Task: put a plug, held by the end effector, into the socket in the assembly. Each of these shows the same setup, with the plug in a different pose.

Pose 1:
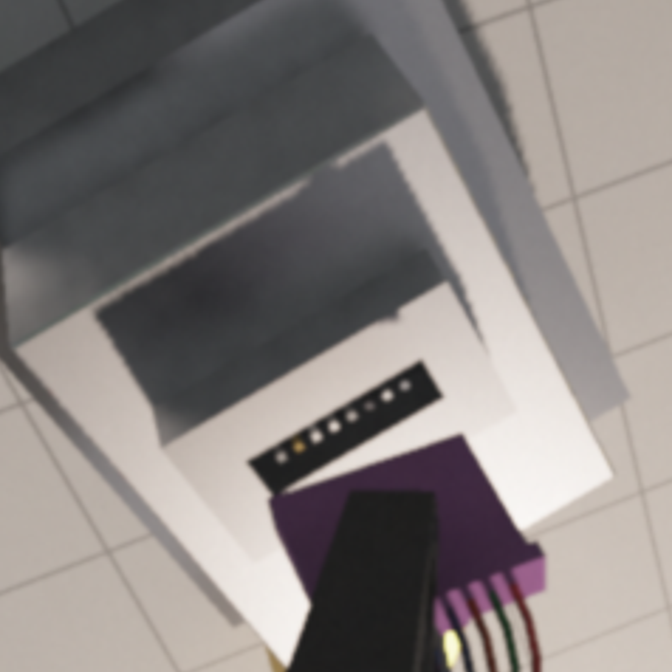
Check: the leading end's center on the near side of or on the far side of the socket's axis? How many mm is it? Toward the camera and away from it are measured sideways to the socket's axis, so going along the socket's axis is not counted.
near side, 0.1 mm
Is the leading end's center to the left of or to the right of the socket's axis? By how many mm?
right, 0.1 mm
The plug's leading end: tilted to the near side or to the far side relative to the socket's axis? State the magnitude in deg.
near side, 16°
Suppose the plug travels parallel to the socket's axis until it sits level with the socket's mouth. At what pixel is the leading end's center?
(346, 427)
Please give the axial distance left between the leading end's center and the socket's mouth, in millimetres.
9.4 mm

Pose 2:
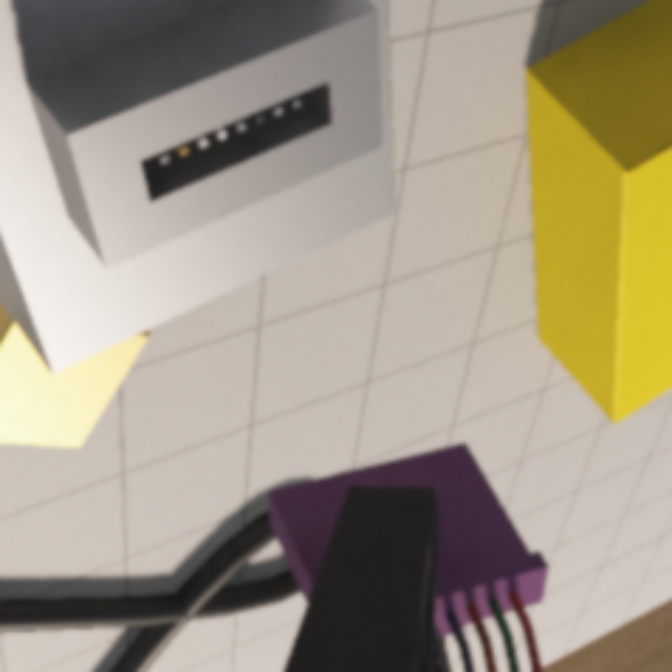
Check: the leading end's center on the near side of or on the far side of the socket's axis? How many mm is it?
far side, 9.6 mm
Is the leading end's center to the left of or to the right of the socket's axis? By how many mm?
left, 10.5 mm
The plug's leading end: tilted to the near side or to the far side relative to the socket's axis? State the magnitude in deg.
far side, 12°
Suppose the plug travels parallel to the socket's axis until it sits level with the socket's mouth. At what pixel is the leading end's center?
(198, 263)
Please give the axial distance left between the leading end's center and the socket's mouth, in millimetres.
30.9 mm

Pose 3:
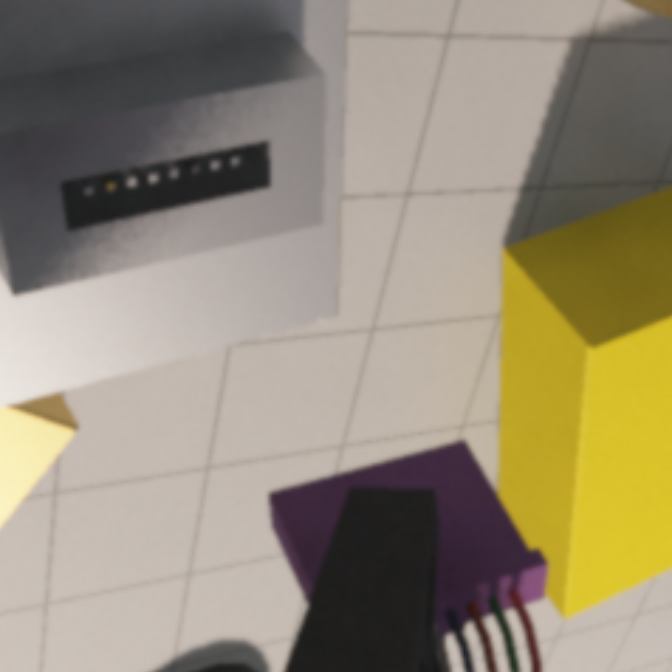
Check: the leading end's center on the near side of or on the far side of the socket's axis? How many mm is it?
far side, 16.3 mm
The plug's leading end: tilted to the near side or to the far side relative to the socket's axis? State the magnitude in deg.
far side, 3°
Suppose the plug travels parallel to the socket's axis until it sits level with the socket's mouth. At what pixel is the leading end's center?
(240, 299)
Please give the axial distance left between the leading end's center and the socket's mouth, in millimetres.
27.8 mm

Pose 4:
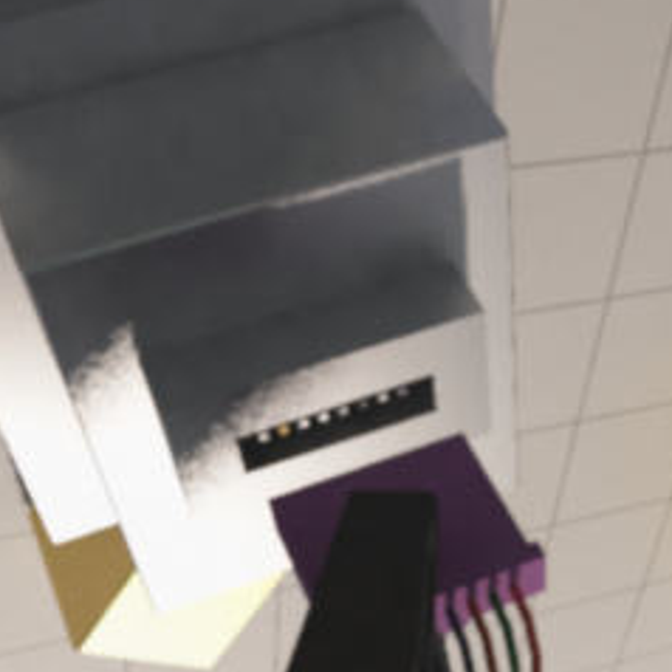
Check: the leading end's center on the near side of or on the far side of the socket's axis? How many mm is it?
0.0 mm
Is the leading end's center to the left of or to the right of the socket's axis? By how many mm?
0.0 mm
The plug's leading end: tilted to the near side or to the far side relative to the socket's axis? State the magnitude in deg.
0°
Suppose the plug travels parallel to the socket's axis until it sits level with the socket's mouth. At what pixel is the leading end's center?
(339, 424)
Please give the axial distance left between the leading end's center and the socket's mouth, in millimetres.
7.5 mm

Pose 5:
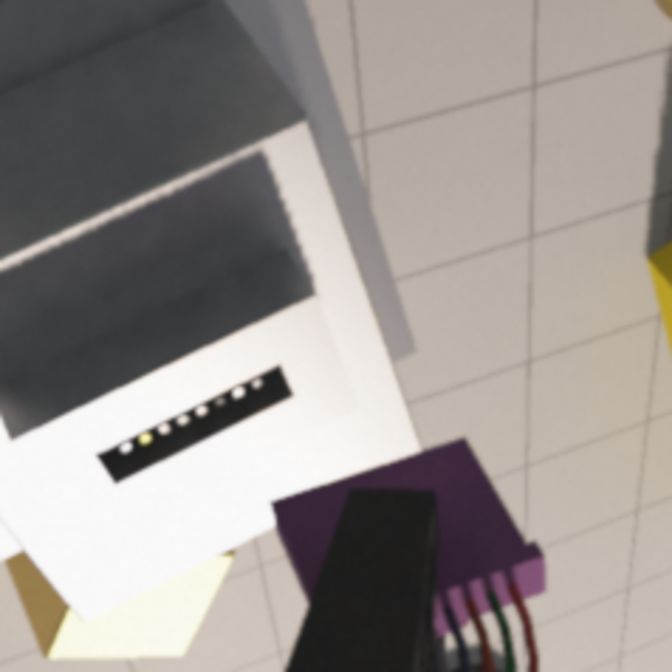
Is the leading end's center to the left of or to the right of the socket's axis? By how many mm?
right, 11.4 mm
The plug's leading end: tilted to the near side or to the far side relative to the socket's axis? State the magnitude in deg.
far side, 3°
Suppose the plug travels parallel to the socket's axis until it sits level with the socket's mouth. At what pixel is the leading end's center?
(302, 372)
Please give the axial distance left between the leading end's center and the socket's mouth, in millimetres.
16.4 mm

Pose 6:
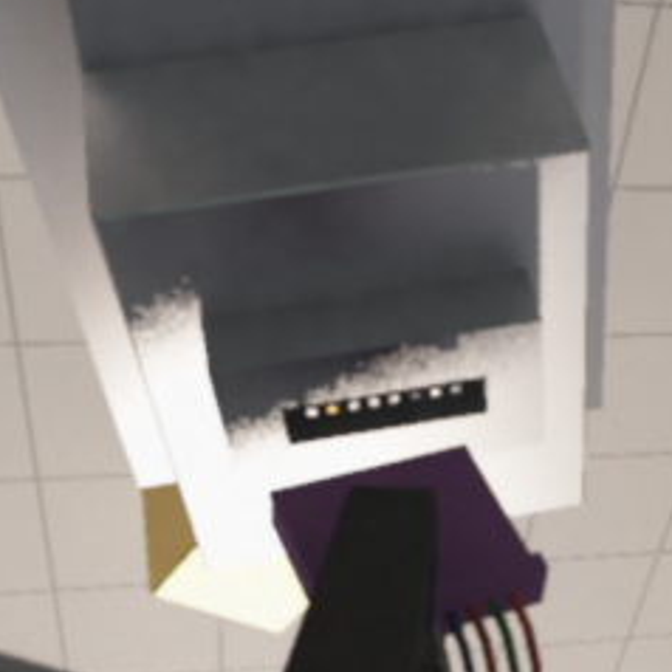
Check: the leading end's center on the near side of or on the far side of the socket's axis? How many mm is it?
0.0 mm
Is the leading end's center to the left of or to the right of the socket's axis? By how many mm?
left, 3.1 mm
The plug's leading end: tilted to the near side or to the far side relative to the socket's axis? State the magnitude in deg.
near side, 1°
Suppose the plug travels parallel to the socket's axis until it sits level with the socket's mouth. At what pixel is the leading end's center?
(355, 417)
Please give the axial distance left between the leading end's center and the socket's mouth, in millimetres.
8.2 mm

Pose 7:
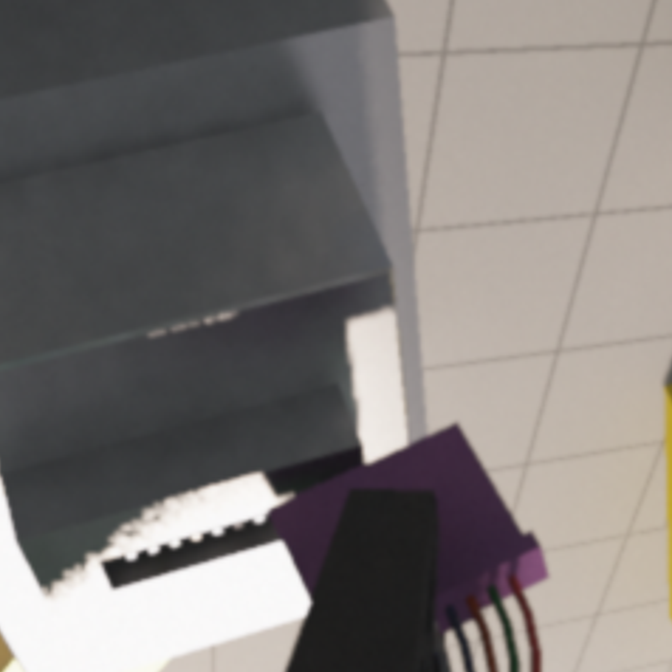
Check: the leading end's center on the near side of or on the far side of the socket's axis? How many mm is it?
near side, 3.4 mm
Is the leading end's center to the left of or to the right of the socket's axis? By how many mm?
right, 15.6 mm
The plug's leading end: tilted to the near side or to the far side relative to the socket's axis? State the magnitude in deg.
far side, 3°
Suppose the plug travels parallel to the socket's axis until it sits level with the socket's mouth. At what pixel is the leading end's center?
(364, 470)
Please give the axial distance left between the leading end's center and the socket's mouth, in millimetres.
0.9 mm

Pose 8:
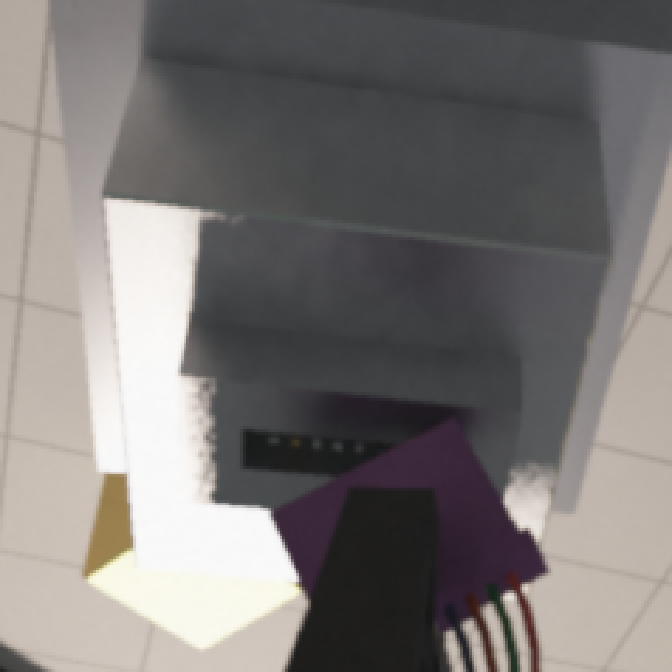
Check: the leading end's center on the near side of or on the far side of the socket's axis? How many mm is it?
near side, 1.7 mm
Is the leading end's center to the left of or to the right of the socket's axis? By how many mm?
right, 2.0 mm
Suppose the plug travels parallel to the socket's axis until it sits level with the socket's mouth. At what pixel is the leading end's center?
(369, 447)
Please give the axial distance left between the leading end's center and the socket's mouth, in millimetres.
3.9 mm
